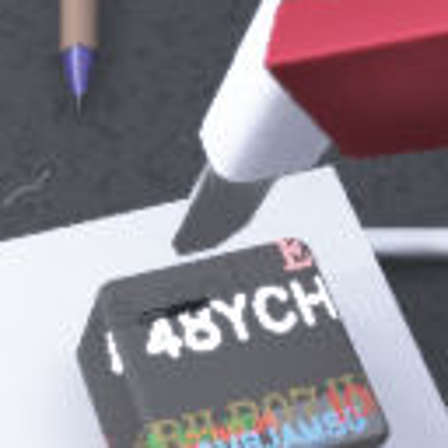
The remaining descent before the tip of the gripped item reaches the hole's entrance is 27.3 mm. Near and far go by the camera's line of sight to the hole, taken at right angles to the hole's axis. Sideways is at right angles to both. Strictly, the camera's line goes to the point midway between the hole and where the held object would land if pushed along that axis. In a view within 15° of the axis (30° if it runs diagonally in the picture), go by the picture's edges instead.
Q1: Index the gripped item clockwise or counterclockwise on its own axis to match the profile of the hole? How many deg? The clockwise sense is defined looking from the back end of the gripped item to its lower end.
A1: 0°
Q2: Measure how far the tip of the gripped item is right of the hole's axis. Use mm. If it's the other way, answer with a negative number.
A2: -1.0
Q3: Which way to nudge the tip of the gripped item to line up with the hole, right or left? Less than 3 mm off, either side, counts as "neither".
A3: neither
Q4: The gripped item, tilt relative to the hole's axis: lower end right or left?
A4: left
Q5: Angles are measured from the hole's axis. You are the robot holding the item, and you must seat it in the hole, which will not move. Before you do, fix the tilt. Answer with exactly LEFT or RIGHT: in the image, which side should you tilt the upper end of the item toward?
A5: LEFT
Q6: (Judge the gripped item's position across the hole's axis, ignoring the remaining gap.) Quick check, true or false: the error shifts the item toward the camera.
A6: True
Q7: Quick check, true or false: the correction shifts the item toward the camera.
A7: False
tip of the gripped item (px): (196, 251)
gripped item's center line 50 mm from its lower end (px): (285, 97)
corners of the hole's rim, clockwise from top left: (133, 314), (206, 296), (211, 308), (138, 325)
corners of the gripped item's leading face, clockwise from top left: (177, 254), (213, 245), (215, 248), (178, 257)
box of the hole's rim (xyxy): [133, 296, 211, 325]
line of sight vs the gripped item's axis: 27°
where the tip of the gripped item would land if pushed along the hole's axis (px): (163, 316)
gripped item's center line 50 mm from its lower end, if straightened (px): (279, 83)
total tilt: 3°
